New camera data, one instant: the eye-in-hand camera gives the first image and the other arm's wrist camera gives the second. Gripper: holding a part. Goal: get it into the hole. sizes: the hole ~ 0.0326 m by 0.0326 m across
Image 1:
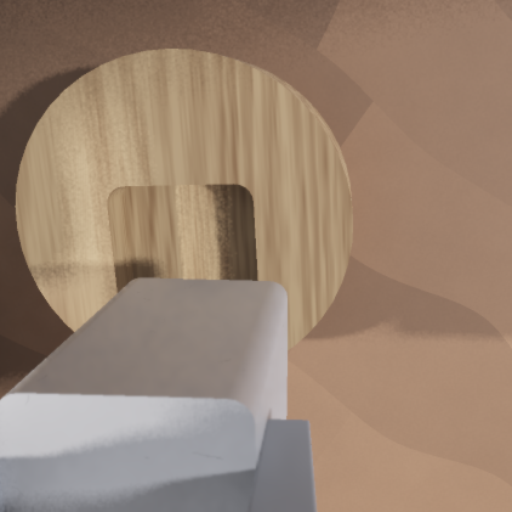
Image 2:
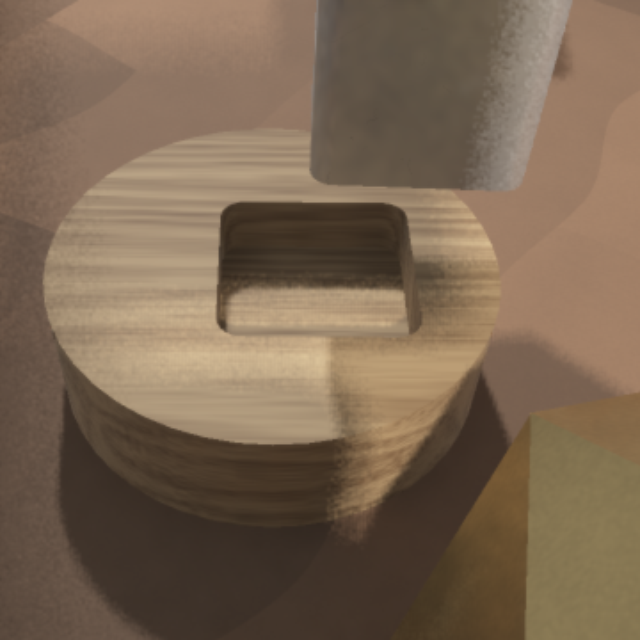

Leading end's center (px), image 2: x=411, y=125
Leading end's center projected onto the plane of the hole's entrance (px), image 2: x=395, y=229
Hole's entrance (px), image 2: x=316, y=265
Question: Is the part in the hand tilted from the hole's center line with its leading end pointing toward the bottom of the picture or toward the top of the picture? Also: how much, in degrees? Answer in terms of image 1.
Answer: 0 degrees
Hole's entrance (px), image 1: x=184, y=256
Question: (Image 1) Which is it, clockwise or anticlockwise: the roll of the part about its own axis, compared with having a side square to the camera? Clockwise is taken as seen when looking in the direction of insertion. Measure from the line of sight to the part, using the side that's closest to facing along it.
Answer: Anticlockwise
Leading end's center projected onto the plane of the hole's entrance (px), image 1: x=228, y=313
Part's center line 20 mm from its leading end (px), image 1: x=179, y=412
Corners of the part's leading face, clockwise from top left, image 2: x=312, y=67, x=501, y=73, x=525, y=192, x=309, y=184
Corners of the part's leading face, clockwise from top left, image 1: x=123, y=277, x=287, y=281, x=286, y=428, x=132, y=424
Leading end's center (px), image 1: x=207, y=355
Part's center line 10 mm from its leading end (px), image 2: x=420, y=65
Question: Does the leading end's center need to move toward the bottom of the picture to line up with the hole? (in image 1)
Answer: No
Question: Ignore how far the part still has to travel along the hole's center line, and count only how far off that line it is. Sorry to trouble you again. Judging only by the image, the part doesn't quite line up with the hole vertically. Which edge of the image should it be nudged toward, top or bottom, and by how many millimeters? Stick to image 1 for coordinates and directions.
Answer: Top, 13.7 mm
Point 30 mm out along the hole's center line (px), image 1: x=137, y=306
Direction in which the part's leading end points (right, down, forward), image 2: [-0.01, 0.61, 0.79]
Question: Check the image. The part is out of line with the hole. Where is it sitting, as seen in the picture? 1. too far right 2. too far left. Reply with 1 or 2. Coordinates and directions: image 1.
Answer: 1
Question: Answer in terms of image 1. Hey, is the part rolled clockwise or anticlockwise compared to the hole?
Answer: Clockwise
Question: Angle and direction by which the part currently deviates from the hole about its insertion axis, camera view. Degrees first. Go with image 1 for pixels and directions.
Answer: 3° clockwise
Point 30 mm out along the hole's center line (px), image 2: x=327, y=104
